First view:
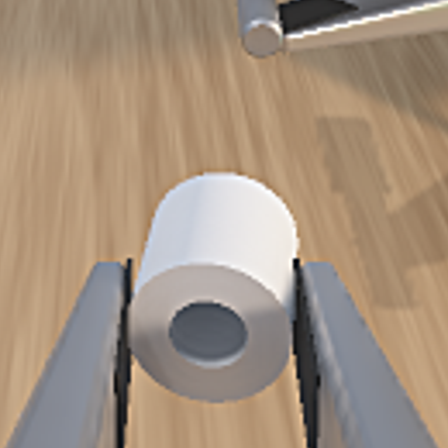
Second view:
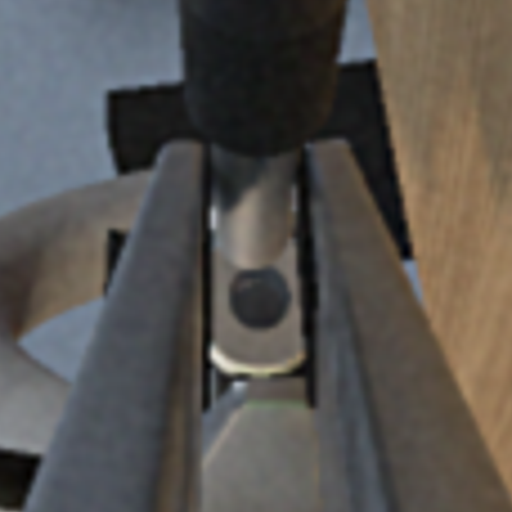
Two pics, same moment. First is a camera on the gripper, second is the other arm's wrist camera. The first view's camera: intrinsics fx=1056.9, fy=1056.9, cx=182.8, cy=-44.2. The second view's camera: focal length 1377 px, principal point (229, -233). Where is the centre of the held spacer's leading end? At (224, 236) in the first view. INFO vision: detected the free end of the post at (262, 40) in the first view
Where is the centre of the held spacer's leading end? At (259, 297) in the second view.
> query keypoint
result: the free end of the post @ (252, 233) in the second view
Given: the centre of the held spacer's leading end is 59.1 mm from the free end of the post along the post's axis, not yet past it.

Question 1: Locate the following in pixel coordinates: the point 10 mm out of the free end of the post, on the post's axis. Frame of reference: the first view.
(265, 63)
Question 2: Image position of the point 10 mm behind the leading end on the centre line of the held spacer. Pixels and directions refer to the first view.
(216, 282)
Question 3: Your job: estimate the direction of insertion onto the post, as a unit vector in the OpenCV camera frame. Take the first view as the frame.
[0.01, -0.33, 0.94]
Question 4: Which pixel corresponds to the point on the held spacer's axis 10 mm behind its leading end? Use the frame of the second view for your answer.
(258, 306)
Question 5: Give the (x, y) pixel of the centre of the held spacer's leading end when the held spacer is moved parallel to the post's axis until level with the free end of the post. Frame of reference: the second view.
(269, 153)
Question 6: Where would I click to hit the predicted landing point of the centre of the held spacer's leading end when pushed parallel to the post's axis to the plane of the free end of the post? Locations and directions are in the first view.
(214, 50)
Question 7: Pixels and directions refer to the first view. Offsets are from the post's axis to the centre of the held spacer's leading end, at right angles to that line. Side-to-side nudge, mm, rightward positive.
9 mm
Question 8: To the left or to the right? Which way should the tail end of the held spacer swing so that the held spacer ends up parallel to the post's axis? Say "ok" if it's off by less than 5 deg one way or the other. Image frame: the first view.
right
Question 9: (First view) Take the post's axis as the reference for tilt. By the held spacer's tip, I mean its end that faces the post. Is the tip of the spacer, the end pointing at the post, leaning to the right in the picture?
Yes
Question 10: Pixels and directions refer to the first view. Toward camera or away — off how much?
1 mm away from the camera.
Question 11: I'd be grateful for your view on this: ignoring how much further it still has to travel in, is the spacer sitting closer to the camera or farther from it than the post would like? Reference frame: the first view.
farther
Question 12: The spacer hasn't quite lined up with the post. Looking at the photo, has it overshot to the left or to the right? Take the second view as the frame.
It has overshot to the right.
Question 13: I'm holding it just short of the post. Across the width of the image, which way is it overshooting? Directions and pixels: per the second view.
To the right.
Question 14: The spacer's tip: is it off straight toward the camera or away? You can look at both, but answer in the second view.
Toward, by 7°.
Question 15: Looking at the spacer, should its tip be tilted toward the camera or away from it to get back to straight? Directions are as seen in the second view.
away
